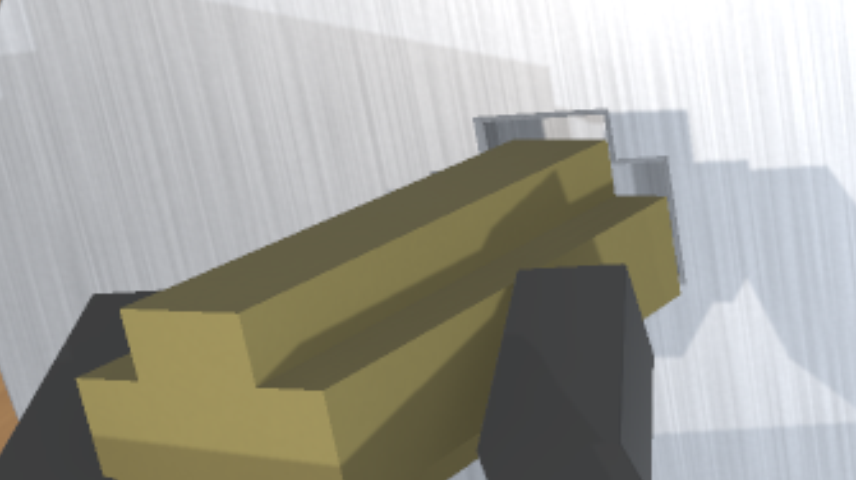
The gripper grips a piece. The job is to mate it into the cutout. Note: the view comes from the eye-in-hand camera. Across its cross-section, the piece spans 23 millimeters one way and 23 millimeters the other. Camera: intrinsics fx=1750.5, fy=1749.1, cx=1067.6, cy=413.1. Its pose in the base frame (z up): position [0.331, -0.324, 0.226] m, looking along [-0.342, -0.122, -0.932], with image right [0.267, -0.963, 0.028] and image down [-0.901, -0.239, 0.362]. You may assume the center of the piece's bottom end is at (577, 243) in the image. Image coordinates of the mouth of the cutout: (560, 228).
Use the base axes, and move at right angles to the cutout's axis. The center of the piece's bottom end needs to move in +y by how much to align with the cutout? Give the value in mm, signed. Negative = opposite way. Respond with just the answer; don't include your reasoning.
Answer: 6

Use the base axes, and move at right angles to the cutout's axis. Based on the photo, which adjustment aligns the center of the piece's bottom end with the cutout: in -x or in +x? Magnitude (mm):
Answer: 5 mm -x

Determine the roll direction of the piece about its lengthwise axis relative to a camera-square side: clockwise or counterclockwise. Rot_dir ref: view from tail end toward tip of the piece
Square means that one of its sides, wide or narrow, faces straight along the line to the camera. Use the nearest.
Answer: Clockwise

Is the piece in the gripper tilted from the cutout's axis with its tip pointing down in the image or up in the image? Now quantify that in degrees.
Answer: 1.3° up

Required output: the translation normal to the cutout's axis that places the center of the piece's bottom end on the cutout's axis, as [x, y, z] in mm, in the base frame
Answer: [-5.2, 5.7, 0.0]

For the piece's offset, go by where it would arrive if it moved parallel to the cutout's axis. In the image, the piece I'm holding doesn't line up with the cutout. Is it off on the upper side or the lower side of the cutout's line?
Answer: upper

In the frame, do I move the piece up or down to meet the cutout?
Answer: down

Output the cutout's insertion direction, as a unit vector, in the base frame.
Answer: [0.00, 0.00, -1.00]

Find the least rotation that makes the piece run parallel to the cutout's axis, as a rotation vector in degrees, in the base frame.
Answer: [15, 6, 0]

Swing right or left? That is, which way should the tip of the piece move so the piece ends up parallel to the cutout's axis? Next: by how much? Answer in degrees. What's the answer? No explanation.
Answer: 16.4° left

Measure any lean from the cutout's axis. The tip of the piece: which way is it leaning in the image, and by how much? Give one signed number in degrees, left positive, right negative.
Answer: -16.4°

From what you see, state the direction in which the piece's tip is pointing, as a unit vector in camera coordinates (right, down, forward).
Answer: [0.25, -0.37, 0.89]

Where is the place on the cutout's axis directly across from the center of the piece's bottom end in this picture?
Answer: (517, 275)

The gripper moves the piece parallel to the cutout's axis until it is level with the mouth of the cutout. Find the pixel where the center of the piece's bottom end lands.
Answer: (615, 199)

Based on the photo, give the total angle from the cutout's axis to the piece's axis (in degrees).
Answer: 16.4
